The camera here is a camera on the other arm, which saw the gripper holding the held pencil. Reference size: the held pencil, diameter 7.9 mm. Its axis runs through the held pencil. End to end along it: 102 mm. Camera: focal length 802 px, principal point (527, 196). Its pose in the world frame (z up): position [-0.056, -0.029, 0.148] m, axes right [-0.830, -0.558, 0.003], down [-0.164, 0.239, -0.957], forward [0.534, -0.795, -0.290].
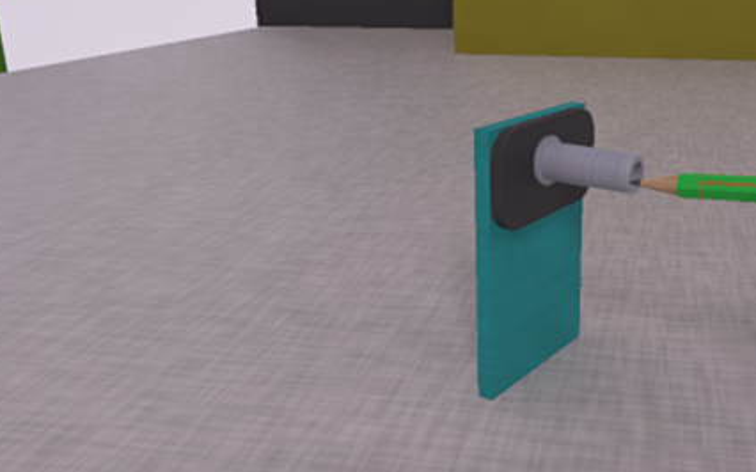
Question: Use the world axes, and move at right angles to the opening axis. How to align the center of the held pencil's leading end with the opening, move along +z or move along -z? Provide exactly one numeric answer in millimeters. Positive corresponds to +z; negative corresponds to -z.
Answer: 0.6

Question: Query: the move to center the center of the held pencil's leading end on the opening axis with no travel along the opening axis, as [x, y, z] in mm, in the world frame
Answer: [0.0, -7.3, 0.6]

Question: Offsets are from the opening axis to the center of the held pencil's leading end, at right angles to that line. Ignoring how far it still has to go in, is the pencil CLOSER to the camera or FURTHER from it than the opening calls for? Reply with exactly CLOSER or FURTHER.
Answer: CLOSER

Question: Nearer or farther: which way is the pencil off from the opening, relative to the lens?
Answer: Nearer

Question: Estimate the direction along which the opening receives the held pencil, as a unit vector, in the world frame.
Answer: [1.00, 0.00, 0.00]

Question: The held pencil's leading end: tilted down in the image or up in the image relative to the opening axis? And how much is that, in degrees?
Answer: Down, 6°

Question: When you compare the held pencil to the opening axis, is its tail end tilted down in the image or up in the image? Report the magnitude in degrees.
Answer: Up, 6°

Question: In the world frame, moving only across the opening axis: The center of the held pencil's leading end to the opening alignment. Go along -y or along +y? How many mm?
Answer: -y, 7.3 mm

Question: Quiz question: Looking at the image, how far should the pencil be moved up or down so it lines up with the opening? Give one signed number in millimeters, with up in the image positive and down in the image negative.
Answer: +2.7 mm

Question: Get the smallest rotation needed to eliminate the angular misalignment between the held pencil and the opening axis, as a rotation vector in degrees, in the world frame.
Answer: [0, -6, 0]

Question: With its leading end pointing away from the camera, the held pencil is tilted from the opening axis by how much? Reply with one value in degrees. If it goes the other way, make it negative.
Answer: 2
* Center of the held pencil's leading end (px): (629, 182)
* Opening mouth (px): (636, 175)
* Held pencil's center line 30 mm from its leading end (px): (722, 187)
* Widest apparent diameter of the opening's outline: 27 px
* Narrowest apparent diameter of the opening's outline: 11 px
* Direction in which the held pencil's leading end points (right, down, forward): [-0.82, -0.06, 0.56]
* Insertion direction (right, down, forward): [-0.83, -0.16, 0.53]
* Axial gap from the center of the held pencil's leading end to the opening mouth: 1.1 mm
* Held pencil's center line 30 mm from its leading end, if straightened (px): (721, 198)
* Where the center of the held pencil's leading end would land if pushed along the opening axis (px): (626, 181)
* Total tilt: 6°
